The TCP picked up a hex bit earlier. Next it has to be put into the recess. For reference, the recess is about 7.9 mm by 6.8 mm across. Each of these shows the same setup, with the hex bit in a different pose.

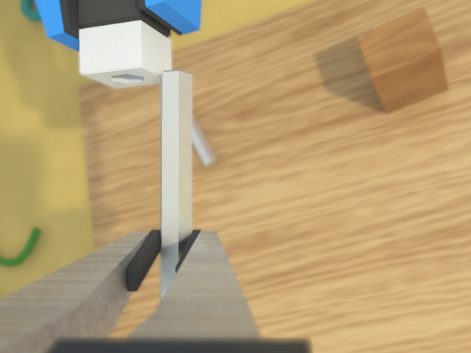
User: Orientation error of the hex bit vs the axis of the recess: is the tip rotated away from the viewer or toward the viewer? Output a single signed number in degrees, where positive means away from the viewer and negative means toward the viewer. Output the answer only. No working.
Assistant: -0.5
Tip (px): [176, 73]
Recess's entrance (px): [127, 78]
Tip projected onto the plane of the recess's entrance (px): [176, 72]

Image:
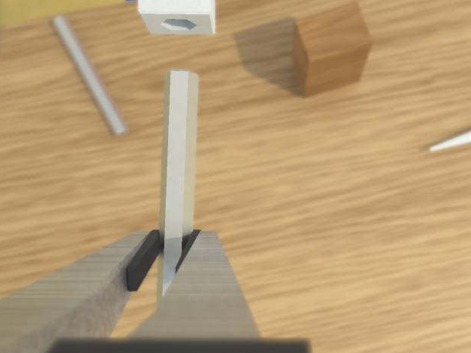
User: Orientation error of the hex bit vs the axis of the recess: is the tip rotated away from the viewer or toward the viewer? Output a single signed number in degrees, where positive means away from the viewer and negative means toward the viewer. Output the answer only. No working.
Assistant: -1.0
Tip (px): [181, 72]
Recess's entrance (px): [178, 24]
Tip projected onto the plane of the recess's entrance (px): [181, 21]

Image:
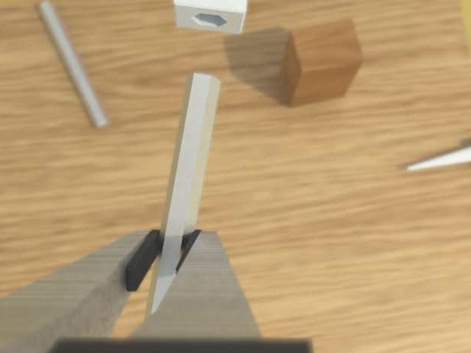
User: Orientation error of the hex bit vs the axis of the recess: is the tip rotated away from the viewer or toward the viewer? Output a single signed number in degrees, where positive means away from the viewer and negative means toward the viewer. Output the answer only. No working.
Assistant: 0.1
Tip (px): [204, 76]
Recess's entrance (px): [209, 20]
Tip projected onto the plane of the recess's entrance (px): [208, 20]

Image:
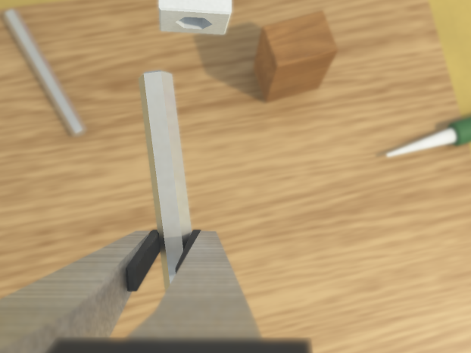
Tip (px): [154, 74]
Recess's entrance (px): [194, 23]
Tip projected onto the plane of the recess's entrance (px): [155, 20]

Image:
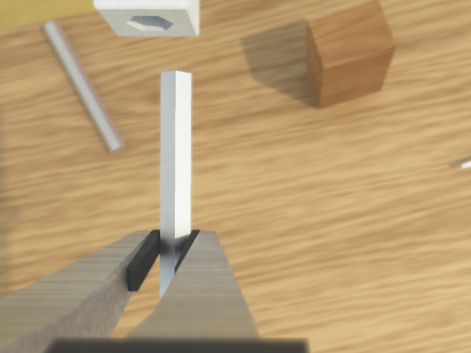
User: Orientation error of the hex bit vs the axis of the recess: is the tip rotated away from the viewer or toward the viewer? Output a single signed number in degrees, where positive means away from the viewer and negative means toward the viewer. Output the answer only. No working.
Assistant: -0.7
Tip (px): [176, 73]
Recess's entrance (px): [150, 23]
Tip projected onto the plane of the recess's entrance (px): [176, 67]

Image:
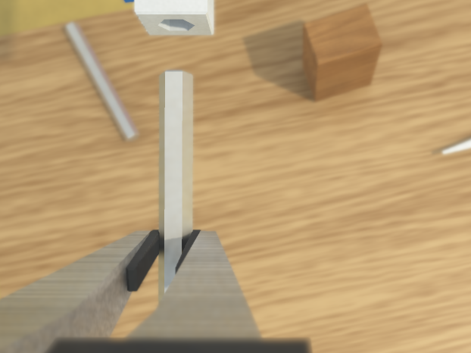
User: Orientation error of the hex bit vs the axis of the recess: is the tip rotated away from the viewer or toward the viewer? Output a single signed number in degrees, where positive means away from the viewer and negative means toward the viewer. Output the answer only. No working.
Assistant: 0.0
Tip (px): [176, 73]
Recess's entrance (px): [176, 25]
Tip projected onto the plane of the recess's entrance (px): [176, 25]

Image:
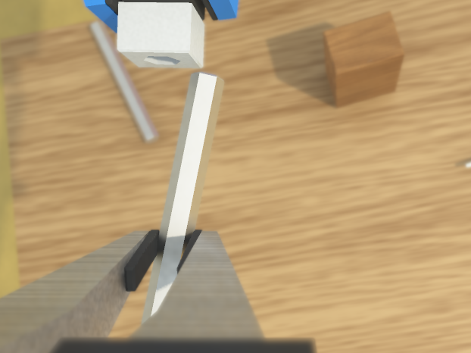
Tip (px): [208, 76]
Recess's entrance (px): [162, 60]
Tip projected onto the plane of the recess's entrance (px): [208, 63]

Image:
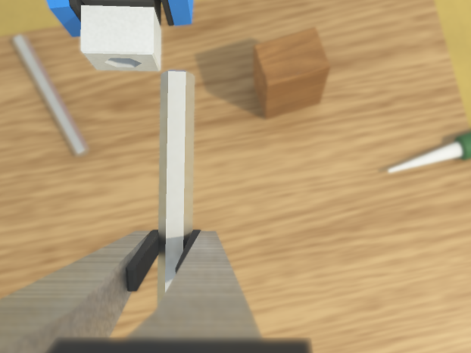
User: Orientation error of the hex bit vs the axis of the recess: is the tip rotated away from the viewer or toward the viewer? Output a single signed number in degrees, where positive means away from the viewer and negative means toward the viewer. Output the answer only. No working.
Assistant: -0.4
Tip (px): [177, 73]
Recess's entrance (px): [123, 62]
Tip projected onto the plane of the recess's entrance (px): [177, 59]
